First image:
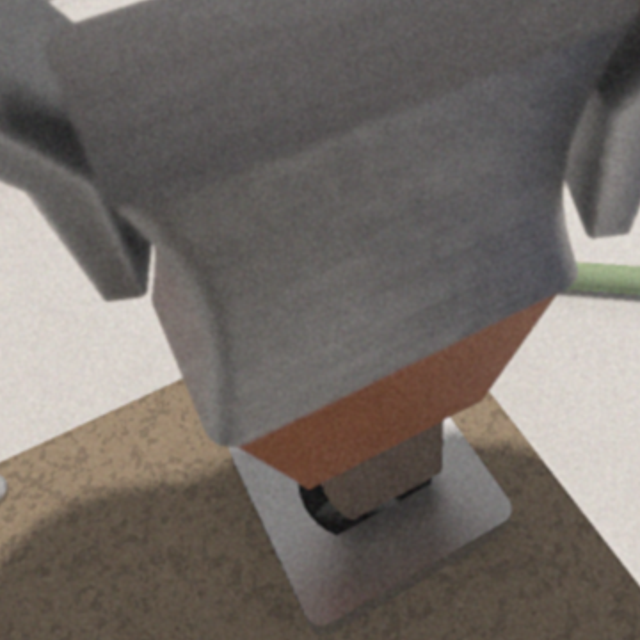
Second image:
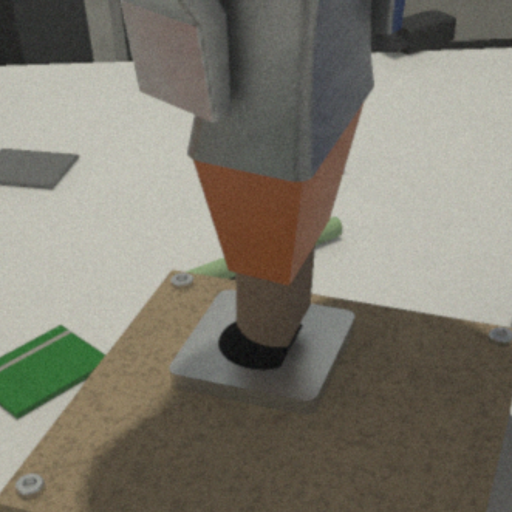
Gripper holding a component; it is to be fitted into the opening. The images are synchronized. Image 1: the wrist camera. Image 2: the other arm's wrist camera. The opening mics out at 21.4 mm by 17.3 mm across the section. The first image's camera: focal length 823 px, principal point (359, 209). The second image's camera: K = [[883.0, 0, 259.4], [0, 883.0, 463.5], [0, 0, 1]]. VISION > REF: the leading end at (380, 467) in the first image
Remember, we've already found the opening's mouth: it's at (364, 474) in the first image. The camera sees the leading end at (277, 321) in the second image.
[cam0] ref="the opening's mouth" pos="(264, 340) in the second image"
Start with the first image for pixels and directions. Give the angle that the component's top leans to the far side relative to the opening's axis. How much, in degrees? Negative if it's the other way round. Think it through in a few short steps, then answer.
Leading end at (380, 467)
50 mm back along its center line: (362, 269)
If it were straight, that would be at (356, 245)
The difference has a component of 23.8 px to the near side
At about 6.73 px/mm, that's 23.8 / 6.73 = 3.5 mm
Its top leans asin(3.5 / 50) = 4° that way, so its leading end points to the far side
Answer: -4

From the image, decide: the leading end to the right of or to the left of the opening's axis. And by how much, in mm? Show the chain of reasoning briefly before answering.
Leading end at (380, 467), opening at (364, 474)
Gap along the axis ≈ 4.6 mm
Pushed straight in, it lands at (382, 482)
Its miss has a component of 17.1 px right
Scale that way ≈ 6.32 px/mm
Offset = 17.1 / 6.32 = 2.7 mm
Answer: right, 2.7 mm

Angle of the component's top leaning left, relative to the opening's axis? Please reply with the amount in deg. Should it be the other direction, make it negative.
0

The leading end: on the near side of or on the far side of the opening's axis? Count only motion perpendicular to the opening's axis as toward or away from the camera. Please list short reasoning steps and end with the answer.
The first image: leading end at (380, 467), opening at (364, 474)
The second image: leading end at (277, 321), opening at (264, 340)
Let g be the gap along the axis, d the offset away from the first image's camera, and s the offset to the right in the first image
s ≈ 2.7 mm
In the first image it looks 0.7 mm out along the axis: 0.47 g + 0.88 d - 0.02 s = 0.7
In the second image it looks 4.2 mm out along the axis: 0.8 g + 0.41 d + 0.44 s = 4.2
Solving: g = 4.6 mm, d = -1.6 mm
Answer: near side

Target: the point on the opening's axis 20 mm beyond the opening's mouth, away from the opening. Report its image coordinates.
(354, 406)

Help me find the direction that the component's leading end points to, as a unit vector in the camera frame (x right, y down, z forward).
[0.06, 0.66, 0.75]

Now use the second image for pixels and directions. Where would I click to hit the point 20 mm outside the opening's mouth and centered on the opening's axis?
(261, 265)

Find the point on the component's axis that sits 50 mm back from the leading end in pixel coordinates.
(286, 105)

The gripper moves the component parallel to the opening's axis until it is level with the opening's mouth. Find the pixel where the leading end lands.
(277, 338)
